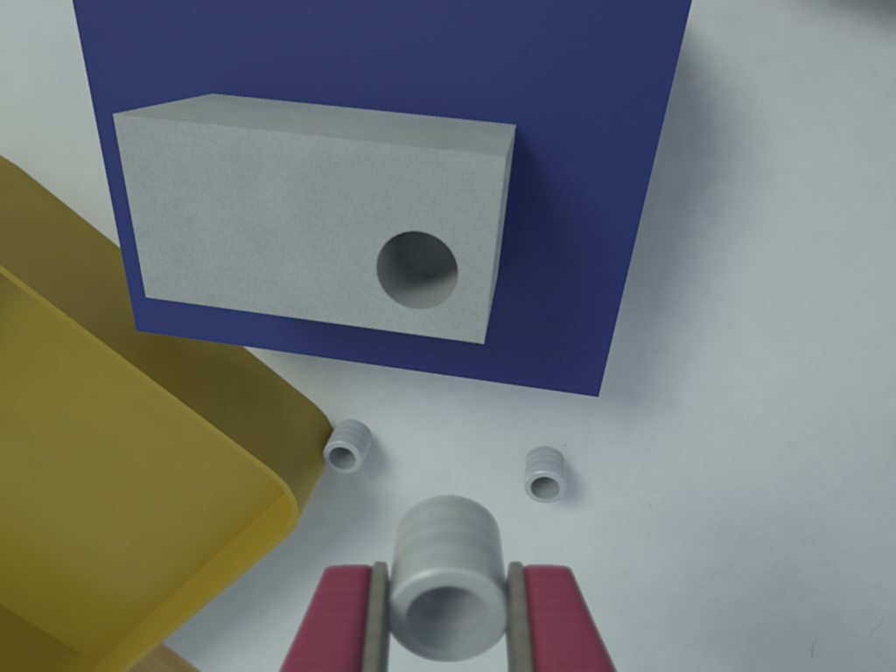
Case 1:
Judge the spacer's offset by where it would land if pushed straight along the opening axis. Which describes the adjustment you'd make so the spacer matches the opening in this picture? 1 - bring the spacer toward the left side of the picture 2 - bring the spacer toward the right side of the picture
1
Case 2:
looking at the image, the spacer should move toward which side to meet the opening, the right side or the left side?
the left side
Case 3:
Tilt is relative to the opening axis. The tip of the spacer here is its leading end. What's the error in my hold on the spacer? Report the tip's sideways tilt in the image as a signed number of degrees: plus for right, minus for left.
-6°
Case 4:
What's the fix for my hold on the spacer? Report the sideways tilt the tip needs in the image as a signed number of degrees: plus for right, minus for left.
6°
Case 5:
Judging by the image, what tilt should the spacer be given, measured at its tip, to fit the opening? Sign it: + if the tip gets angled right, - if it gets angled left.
6°
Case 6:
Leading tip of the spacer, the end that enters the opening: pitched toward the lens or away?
Away
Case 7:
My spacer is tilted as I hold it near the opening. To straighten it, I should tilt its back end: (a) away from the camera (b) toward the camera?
a
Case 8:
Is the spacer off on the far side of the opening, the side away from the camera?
Yes
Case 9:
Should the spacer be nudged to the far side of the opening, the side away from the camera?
No
